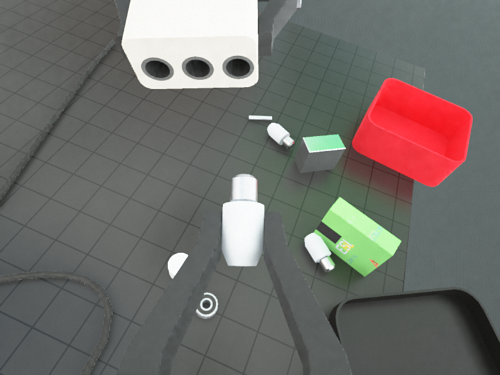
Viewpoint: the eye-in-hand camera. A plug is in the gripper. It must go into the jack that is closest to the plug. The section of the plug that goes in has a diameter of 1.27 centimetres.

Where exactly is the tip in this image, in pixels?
(244, 176)

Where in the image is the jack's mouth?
(238, 67)

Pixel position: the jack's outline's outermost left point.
(226, 67)

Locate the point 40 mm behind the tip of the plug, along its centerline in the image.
(242, 263)

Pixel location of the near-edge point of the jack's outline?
(238, 58)

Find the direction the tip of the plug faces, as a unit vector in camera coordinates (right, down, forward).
[0.02, -0.96, 0.27]

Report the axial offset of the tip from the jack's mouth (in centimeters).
6.12 cm

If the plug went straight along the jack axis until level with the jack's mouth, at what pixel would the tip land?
(245, 76)

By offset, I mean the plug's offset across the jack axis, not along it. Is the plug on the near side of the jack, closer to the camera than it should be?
No

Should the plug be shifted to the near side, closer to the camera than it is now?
Yes

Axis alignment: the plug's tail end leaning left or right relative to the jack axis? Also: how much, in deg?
left, 1°

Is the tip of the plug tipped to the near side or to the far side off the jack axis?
near side

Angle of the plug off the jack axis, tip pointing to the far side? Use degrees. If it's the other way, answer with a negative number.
-8

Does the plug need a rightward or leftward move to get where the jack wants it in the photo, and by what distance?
Leftward, 3.8 mm

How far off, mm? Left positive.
-3.8 mm
